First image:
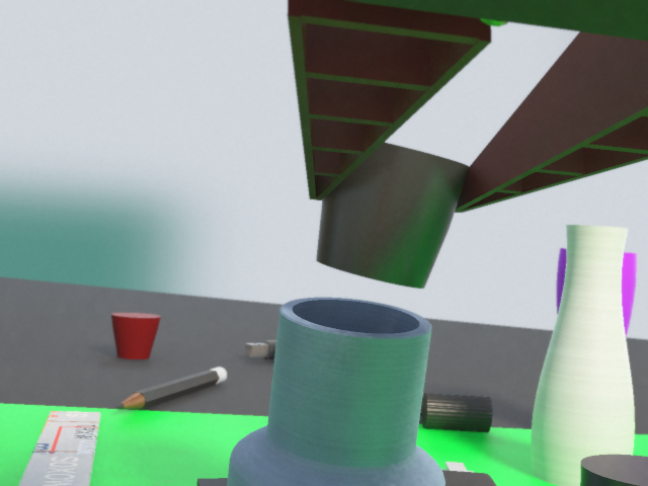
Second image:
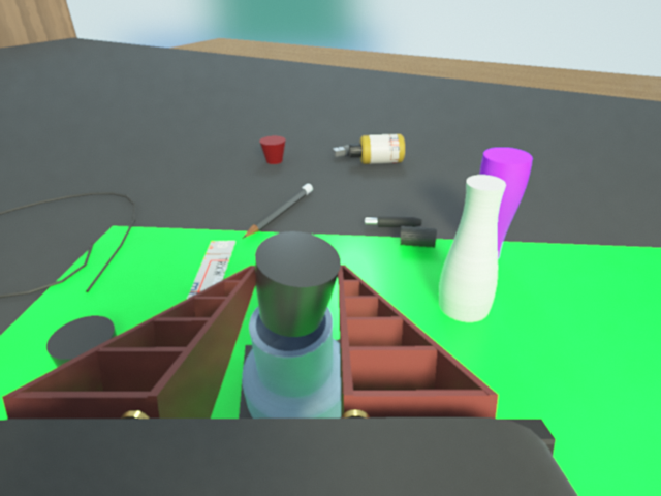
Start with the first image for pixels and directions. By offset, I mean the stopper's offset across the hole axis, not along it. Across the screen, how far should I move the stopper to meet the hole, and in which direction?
2 mm to the left
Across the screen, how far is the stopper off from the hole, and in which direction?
2 mm to the right
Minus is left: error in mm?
2 mm
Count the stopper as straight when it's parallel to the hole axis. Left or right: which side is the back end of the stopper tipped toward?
Right
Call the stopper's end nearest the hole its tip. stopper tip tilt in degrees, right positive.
-7
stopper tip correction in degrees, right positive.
7
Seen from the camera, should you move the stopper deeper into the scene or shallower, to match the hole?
Deeper
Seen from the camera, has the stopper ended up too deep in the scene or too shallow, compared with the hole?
Too shallow
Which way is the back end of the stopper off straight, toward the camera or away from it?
Away from the camera, by 6°.
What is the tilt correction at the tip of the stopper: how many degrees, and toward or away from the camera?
6° away from the camera
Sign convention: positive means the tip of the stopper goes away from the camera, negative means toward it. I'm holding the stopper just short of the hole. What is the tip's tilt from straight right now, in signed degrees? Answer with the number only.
-6
